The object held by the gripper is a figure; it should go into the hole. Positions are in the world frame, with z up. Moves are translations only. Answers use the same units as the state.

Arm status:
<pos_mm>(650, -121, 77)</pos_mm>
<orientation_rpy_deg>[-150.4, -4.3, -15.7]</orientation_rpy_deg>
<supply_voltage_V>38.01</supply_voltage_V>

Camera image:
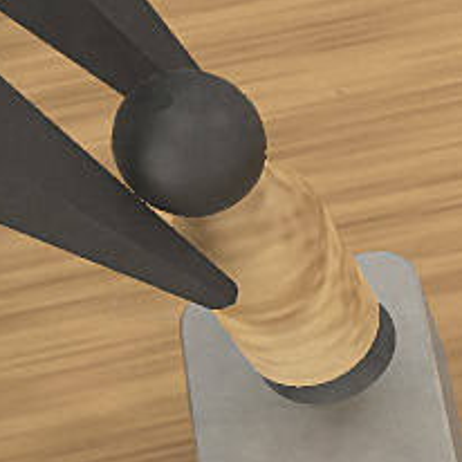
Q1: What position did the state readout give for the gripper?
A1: (650, -121, 77)
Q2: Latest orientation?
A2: [-150.4, -4.3, -15.7]
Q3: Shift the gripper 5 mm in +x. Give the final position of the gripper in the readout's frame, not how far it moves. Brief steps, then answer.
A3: Now at (650, -121, 77)
Move by (5, 0, 0)
x: 650 + 5 = 655
y: -121 + 0 = -121
z: 77 + 0 = 77
Answer: (655, -121, 77)
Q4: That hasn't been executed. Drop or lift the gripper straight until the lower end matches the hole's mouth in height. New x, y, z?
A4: (650, -121, 67)
